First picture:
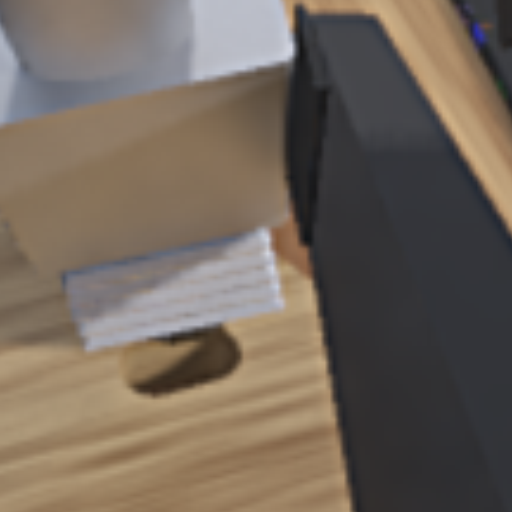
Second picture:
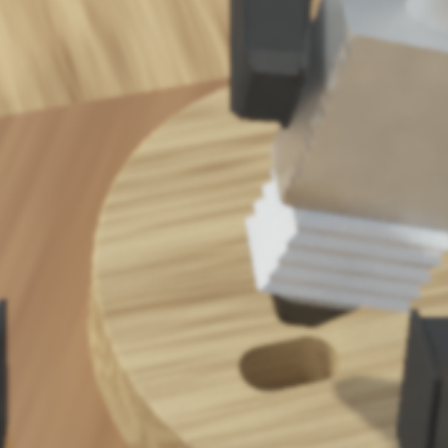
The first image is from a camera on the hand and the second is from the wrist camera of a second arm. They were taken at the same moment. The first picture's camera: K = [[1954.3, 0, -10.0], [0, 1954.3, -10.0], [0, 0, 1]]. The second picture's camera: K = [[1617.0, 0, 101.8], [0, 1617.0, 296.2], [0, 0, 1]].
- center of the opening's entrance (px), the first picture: (179, 359)
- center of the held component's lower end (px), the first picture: (187, 327)
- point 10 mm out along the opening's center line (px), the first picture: (187, 306)
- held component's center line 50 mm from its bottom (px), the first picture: (107, 47)
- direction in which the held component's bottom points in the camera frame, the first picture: [0.22, 0.62, 0.76]
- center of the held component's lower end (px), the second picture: (297, 316)
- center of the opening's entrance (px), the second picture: (288, 363)
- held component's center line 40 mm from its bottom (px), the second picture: (428, 93)
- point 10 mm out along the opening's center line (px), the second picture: (300, 319)
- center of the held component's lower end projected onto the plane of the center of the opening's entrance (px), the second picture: (288, 354)
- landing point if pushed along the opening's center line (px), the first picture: (181, 372)

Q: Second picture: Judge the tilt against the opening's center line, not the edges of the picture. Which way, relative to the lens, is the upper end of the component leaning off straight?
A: Away from the lens

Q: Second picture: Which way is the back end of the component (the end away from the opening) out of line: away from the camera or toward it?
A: Away from the camera

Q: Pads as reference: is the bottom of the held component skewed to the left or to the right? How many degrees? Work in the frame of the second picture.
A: left, 13°

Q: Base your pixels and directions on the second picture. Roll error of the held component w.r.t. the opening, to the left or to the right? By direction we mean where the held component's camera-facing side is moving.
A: left

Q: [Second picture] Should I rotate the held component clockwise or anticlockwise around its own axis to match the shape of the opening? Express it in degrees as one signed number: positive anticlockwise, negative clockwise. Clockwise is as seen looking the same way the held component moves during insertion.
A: 13

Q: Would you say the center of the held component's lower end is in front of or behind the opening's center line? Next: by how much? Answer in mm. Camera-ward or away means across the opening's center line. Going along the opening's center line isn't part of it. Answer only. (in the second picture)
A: behind, 1.5 mm

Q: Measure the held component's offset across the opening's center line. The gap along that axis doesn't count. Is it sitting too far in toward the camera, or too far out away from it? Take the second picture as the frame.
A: Too far out away from it

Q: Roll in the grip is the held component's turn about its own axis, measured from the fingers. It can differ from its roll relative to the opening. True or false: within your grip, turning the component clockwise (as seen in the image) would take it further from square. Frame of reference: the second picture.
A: False

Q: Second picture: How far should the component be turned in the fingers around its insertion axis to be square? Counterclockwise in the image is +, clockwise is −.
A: -8°
